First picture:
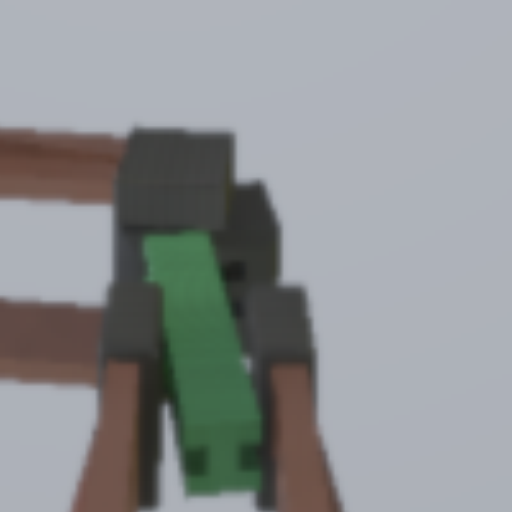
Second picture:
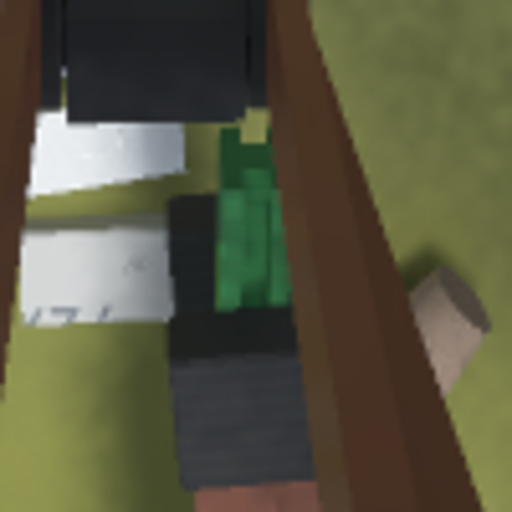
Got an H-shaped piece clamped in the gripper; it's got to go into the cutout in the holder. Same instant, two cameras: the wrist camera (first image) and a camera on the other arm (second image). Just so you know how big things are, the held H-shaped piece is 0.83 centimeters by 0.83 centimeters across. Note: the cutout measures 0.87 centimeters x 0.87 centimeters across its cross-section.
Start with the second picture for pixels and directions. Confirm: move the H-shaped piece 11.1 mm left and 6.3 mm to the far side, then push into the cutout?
Yes. It's already straight, so go ahead.
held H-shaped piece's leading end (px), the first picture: (176, 263)
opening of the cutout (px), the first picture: (215, 291)
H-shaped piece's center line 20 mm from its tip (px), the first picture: (198, 354)
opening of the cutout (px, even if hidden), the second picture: (165, 37)
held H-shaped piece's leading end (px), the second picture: (256, 156)
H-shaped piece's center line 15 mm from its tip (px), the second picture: (252, 255)
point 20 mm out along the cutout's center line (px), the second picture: (164, 168)
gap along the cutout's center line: 10.3 mm
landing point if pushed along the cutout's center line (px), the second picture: (258, 85)
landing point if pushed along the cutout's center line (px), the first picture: (167, 224)
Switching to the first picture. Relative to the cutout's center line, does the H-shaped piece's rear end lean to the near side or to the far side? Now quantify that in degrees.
0°
